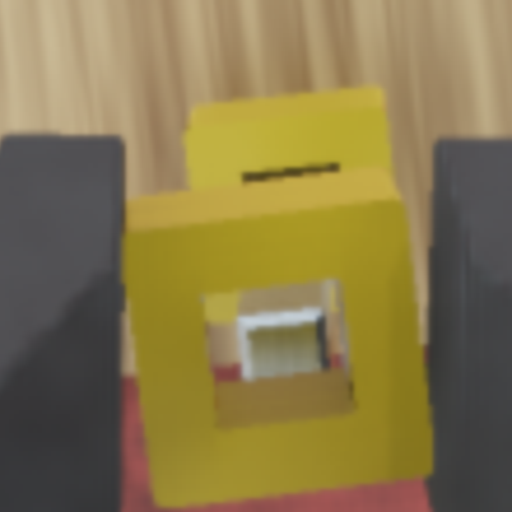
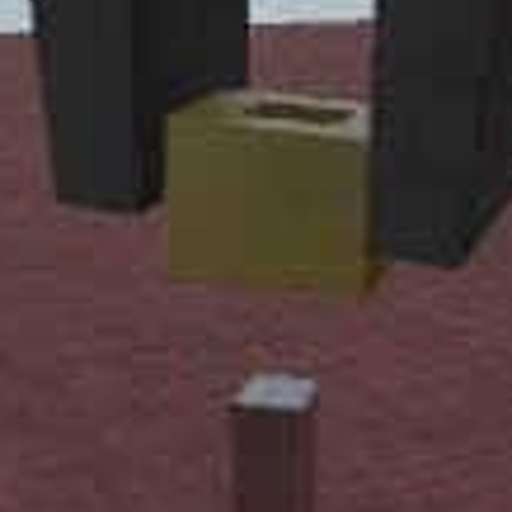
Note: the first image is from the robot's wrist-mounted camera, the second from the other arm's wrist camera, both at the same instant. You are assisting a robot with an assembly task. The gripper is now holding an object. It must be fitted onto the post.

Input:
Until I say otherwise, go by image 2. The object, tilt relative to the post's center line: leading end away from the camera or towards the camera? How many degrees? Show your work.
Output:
Leading end at (289, 262)
10 mm back along its center line: (296, 148)
If it were straight, that would be at (289, 148)
The difference has a component of 0.1 px towards the camera
At about 2.15 px/mm, that's 0.1 / 2.15 = 0.0 mm
Its back end leans asin(0.0 / 10) = 0° that way
Final answer: 0 degrees

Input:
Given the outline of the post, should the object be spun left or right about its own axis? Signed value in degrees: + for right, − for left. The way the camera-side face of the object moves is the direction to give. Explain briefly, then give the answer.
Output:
Across its leading end, its midline runs from (192, 249) to (388, 275)
Matched to the post, that would run from (192, 249) to (387, 275)
So it's rolled about 1° right
Final answer: -1

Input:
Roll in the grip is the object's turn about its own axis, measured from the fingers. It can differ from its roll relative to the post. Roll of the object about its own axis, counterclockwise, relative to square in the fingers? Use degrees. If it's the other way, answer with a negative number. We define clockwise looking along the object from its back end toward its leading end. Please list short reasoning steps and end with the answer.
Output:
Across its leading end, its midline runs from (192, 249) to (388, 275)
Square in the fingers, that would run from (197, 246) to (384, 278)
So it's rolled about 8° counterclockwise
Final answer: 8

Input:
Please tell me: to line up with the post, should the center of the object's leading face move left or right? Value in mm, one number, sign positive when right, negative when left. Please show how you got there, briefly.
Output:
Leading end at (289, 262), post at (275, 386)
Gap along the axis ≈ 9.6 mm
Pushed straight on, it lands at (289, 366)
Its miss has a component of 14.2 px right
Scale that way ≈ 11.33 px/mm
Offset = 14.2 / 11.33 = 1.3 mm
Final answer: -1.3

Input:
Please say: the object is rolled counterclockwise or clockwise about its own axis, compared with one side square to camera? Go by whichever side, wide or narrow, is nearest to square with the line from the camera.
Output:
clockwise

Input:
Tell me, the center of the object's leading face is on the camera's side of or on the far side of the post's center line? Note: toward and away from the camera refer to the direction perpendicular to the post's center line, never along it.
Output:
far side

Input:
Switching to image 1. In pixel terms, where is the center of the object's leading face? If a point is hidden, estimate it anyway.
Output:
(271, 312)

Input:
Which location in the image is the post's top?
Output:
(284, 357)

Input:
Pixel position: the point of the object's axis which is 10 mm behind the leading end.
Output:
(276, 344)

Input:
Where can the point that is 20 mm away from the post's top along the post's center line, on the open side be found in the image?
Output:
(279, 432)

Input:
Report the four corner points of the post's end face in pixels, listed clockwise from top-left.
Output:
(246, 327), (315, 320), (322, 387), (254, 394)

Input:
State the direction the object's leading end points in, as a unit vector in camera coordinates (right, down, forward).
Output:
[0.02, -0.20, 0.98]

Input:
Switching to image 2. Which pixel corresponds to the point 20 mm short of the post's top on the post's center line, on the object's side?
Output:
(274, 154)

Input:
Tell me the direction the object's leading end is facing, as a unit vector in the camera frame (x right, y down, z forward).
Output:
[-0.09, 0.94, 0.33]

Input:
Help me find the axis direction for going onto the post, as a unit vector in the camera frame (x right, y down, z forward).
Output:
[-0.03, 0.94, 0.33]

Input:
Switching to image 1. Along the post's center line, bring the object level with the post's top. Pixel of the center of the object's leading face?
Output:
(274, 281)
